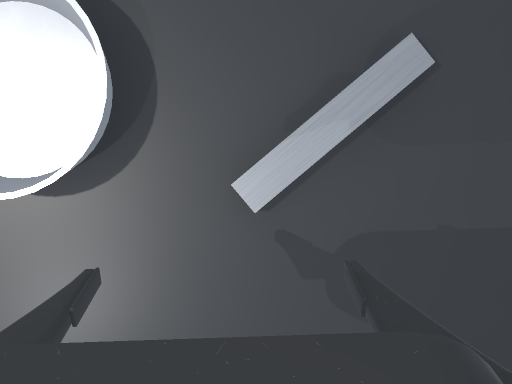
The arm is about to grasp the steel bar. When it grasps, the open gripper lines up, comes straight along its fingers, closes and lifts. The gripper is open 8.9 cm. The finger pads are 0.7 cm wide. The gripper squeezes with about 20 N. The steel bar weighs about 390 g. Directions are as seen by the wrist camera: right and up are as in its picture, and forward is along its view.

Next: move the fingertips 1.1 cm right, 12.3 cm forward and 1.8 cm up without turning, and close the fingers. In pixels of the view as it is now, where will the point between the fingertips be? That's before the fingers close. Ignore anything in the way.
[254, 209]

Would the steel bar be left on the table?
Yes.
